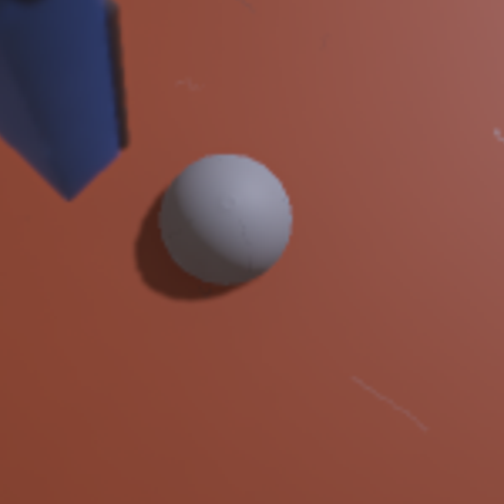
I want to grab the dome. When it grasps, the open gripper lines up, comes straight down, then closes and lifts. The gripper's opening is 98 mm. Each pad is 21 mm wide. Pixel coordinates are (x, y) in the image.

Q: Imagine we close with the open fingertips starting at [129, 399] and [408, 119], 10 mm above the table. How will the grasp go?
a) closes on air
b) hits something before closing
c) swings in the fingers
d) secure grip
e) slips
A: e
